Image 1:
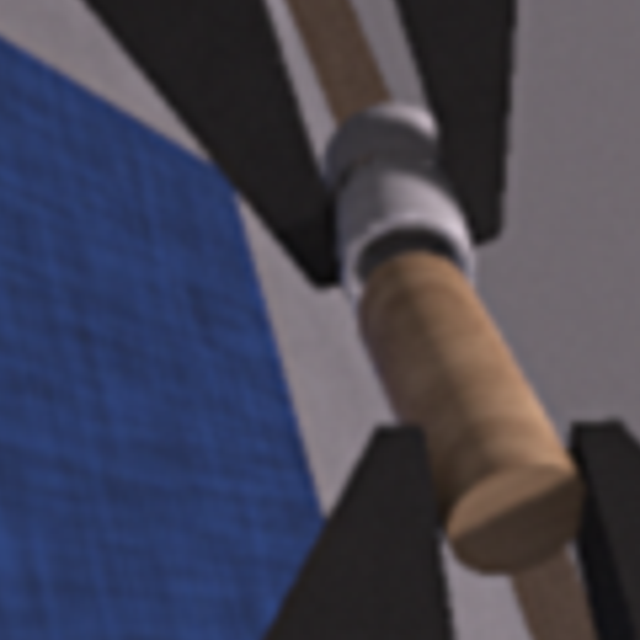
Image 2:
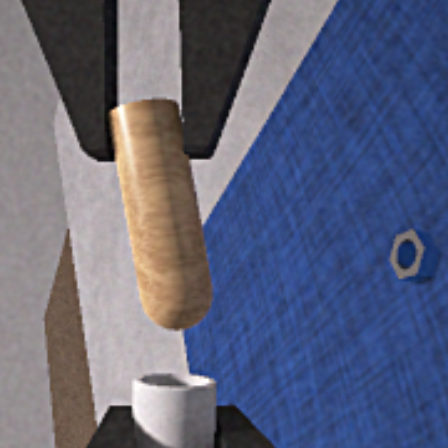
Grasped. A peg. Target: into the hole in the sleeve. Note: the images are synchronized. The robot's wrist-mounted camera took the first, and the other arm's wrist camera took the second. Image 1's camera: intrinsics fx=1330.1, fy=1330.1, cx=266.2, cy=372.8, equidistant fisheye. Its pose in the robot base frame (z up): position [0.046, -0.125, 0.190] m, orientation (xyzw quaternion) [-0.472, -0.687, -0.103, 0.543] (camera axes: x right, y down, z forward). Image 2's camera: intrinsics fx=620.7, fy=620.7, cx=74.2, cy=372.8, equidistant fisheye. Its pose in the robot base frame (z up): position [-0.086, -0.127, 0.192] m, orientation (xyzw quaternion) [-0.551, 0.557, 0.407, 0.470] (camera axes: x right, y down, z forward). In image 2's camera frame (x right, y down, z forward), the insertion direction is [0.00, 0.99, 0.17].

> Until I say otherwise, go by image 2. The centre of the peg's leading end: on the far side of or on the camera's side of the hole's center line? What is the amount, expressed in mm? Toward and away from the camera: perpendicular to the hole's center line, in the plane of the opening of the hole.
Camera's side, 5.7 mm

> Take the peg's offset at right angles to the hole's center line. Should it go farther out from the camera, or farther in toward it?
Farther out from the camera, 5.7 mm.
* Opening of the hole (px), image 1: (408, 274)
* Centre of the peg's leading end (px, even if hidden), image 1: (401, 283)
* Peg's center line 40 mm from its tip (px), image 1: (503, 490)
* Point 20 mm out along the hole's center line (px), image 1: (422, 360)
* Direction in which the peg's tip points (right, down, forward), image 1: [-0.18, -0.57, 0.80]
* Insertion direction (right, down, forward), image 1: [0.00, -0.58, 0.82]
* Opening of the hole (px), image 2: (175, 380)
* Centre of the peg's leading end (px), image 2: (182, 329)
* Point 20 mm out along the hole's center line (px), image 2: (177, 283)
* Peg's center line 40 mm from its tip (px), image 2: (147, 132)
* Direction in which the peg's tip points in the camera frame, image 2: [0.17, 0.98, 0.11]
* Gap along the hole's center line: 11.2 mm
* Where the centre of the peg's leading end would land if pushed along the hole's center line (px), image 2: (180, 385)
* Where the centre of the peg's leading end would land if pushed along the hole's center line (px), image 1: (393, 238)
